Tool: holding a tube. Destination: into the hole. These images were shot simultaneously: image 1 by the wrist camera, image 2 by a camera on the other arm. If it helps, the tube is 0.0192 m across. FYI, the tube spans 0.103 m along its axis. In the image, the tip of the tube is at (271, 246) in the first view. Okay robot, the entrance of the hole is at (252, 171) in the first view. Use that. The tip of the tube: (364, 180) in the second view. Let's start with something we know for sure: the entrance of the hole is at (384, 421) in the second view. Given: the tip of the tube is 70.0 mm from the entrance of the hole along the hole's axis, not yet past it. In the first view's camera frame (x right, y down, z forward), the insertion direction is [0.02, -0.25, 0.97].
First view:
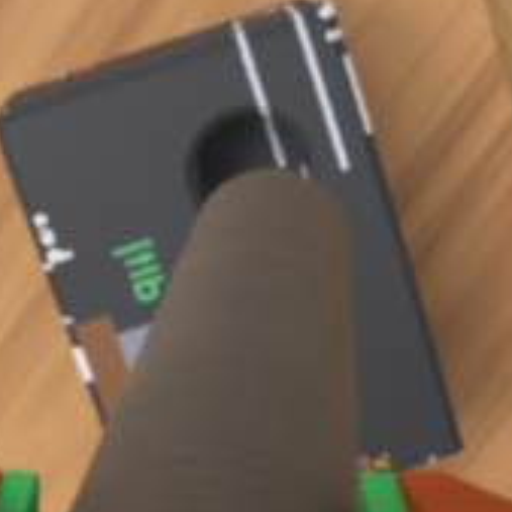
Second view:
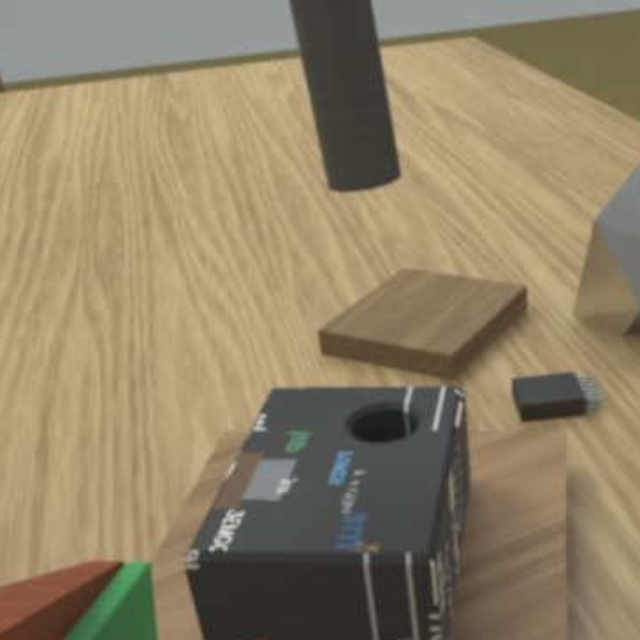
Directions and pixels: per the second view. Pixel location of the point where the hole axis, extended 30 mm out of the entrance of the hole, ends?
(373, 328)
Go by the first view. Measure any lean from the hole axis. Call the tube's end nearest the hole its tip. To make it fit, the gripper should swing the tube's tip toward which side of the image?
Left
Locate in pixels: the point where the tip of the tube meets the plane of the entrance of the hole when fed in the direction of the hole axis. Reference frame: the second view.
(390, 414)
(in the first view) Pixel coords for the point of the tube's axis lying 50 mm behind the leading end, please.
(245, 381)
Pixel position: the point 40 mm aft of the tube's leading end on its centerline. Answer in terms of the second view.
(333, 15)
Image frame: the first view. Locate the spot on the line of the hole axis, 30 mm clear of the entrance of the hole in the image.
(259, 209)
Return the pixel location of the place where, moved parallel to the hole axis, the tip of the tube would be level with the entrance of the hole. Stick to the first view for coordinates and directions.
(252, 147)
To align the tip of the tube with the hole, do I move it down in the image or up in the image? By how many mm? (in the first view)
Down, 4 mm
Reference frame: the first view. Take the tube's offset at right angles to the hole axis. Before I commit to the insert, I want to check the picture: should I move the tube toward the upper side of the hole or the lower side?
Move it toward the lower side in the picture.
